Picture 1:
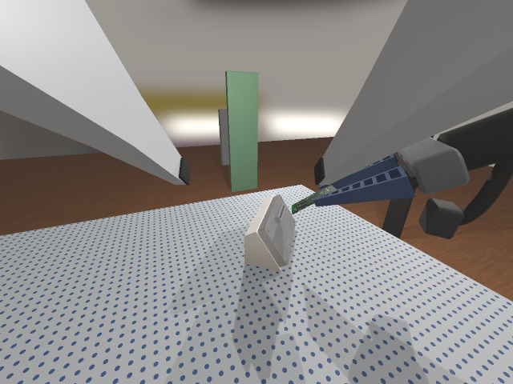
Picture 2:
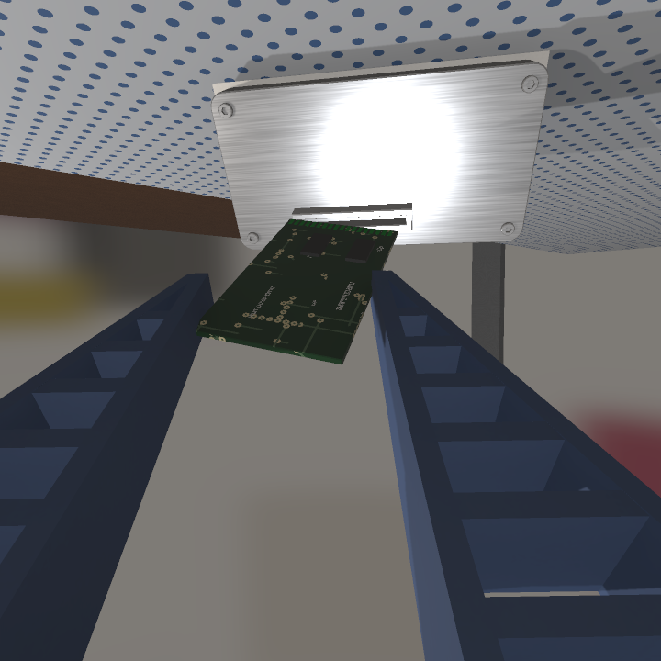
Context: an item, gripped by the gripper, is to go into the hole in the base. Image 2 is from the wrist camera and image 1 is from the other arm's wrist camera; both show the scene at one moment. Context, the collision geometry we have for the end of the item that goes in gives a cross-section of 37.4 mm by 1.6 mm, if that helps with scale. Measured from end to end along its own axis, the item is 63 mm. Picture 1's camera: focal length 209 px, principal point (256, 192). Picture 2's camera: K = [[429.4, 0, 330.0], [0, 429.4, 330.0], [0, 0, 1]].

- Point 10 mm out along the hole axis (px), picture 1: (288, 208)
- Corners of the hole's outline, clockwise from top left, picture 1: (283, 204), (284, 206), (280, 219), (279, 217)
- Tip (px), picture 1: (291, 209)
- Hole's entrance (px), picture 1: (282, 211)
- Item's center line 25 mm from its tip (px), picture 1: (308, 201)

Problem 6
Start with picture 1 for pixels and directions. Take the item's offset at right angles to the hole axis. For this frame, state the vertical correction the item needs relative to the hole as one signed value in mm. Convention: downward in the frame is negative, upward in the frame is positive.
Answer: +2.8 mm

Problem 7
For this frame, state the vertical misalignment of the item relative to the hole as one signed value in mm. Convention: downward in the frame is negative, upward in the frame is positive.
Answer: -2.8 mm
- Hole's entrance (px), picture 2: (351, 222)
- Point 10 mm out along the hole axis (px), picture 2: (348, 233)
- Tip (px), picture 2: (342, 226)
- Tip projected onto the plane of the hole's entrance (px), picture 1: (283, 213)
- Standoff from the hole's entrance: 13.0 mm
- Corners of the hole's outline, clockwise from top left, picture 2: (298, 220), (406, 215), (406, 224), (299, 228)
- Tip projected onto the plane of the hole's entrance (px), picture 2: (346, 212)

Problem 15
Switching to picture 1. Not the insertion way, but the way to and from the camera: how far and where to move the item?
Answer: 3.0 mm closer to the camera

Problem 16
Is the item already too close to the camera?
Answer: No

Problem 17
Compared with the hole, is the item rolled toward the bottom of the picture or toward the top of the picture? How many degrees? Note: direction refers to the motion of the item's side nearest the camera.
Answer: Up, 5 deg
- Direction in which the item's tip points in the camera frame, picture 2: [0.30, -0.61, 0.73]

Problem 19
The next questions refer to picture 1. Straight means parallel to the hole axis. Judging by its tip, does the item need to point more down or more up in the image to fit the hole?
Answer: up

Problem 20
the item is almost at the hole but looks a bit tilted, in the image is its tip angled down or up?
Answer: its tip is angled down.

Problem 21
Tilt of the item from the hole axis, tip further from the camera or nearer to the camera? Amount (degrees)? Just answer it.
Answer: Nearer, 9 deg

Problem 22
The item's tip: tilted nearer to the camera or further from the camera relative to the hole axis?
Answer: Nearer
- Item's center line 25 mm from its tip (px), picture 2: (317, 263)
